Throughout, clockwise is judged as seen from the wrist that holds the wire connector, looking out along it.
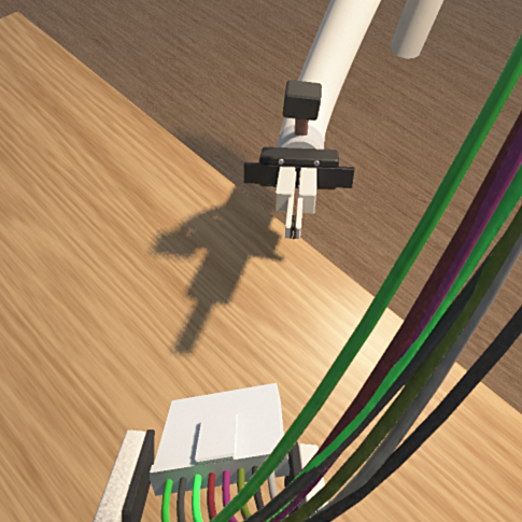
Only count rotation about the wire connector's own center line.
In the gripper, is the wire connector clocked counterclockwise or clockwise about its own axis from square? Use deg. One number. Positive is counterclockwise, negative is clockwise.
17
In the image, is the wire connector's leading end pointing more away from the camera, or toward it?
away
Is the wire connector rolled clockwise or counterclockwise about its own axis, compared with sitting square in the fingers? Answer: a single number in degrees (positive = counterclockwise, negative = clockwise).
17
